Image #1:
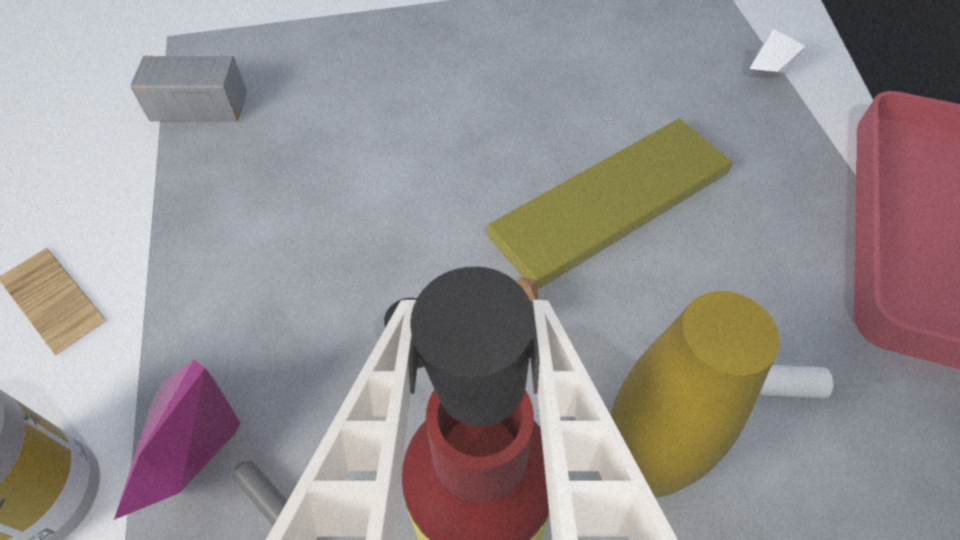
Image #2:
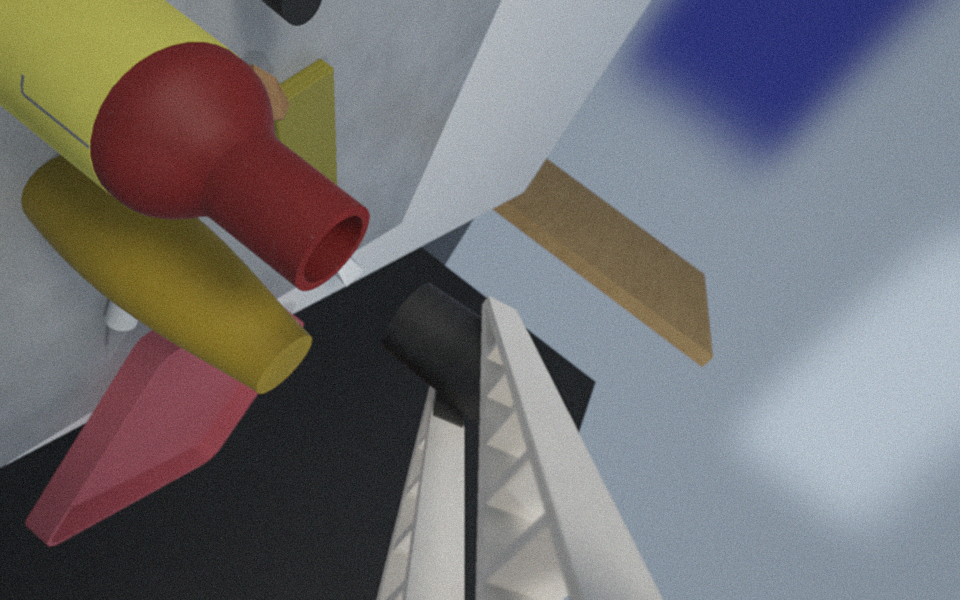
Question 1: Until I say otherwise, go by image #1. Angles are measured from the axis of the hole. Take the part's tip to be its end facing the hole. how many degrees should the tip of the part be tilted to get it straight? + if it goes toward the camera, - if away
+2.0°

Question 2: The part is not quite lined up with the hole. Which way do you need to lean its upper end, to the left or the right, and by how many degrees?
To the right, 3.2°

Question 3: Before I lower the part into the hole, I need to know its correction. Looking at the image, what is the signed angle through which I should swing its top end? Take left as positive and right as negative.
-3.2°

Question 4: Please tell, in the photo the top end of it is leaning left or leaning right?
left

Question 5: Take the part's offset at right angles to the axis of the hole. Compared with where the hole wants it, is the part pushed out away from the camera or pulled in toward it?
Pulled in

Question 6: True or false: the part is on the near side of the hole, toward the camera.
True
